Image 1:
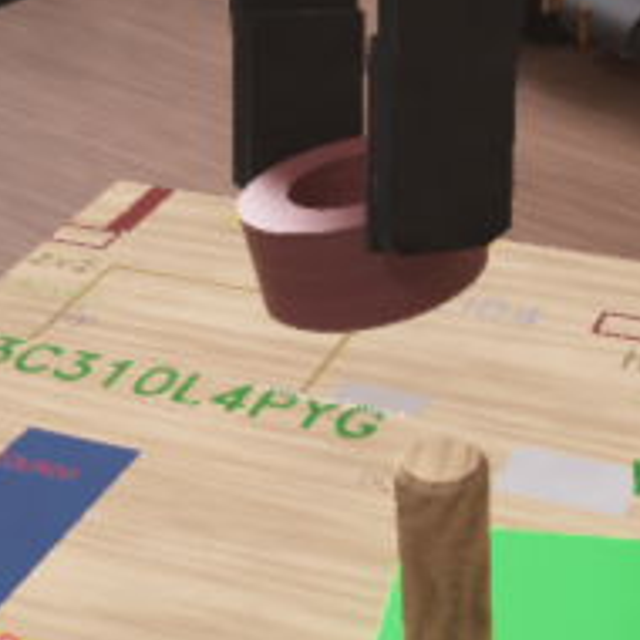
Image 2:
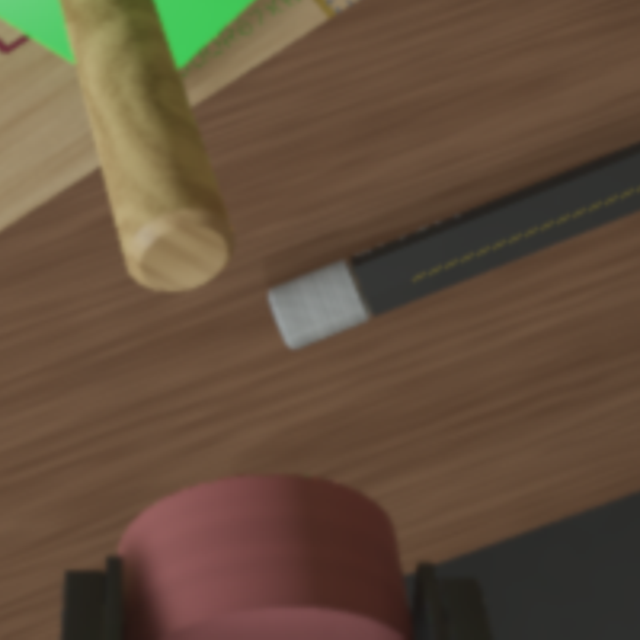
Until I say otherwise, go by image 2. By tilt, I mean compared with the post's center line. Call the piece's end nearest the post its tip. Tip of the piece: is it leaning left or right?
Right.
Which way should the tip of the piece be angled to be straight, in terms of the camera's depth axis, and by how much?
Away from the camera, 4°
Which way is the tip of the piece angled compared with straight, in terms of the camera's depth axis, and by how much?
Toward the camera, 4°
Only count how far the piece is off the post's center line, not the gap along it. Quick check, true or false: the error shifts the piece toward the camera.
False
